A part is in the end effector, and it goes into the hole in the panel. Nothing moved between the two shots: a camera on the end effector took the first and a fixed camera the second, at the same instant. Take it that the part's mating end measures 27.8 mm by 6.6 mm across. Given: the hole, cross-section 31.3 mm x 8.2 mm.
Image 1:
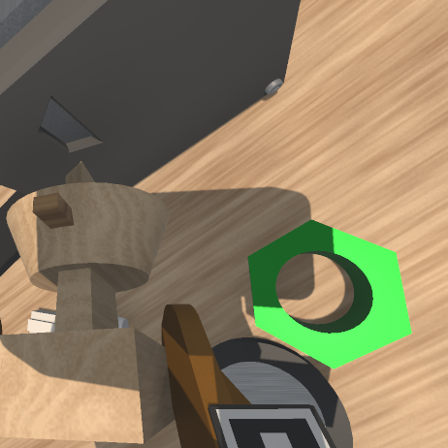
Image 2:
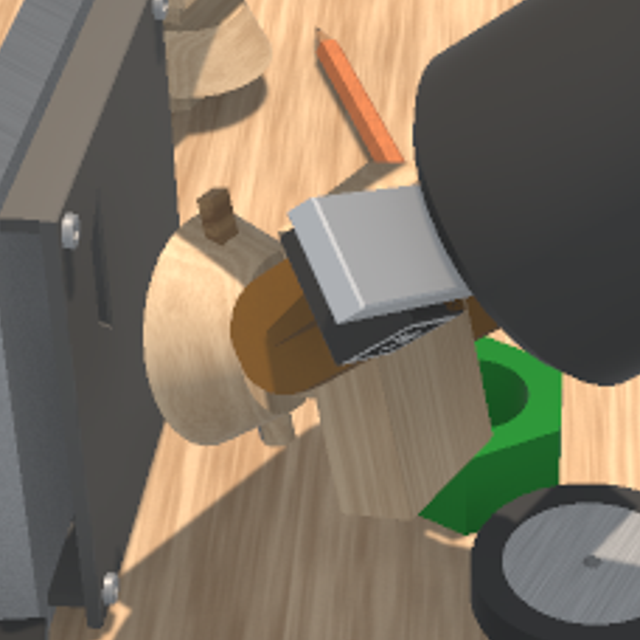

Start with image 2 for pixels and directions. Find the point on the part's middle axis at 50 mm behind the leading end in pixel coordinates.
(387, 337)
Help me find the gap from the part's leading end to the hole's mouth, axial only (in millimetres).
13.0 mm
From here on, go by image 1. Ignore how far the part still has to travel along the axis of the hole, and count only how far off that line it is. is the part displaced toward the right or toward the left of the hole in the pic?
toward the left
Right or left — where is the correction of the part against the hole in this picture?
Right
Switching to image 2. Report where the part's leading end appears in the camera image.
(165, 324)
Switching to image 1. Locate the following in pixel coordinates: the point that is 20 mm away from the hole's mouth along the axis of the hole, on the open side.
(101, 190)
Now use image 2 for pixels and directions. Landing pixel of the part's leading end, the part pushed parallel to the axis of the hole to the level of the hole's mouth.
(99, 321)
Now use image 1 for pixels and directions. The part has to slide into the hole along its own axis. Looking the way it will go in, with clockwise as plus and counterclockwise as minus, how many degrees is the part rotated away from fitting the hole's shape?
+9°
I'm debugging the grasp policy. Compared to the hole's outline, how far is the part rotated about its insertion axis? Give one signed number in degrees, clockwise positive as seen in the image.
9°
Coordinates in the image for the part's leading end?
(86, 186)
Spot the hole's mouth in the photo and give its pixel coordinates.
(67, 133)
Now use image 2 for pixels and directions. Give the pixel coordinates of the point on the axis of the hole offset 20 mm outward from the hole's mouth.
(203, 275)
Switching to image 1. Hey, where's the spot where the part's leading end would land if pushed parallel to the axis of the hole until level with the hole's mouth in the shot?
(66, 152)
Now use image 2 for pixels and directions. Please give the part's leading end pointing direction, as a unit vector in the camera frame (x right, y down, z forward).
[-0.86, -0.02, 0.52]
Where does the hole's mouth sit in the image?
(100, 270)
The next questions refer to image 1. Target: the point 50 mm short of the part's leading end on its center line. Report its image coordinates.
(92, 379)
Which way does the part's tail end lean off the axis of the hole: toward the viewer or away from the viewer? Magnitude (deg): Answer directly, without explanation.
Toward, 10°
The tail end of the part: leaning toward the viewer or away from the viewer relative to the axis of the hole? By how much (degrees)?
Toward, 10°
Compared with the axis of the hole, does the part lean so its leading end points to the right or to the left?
Right
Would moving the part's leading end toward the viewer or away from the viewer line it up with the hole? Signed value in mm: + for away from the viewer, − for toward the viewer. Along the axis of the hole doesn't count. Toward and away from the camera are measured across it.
-9.3
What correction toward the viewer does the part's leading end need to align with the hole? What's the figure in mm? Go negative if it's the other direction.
9.3
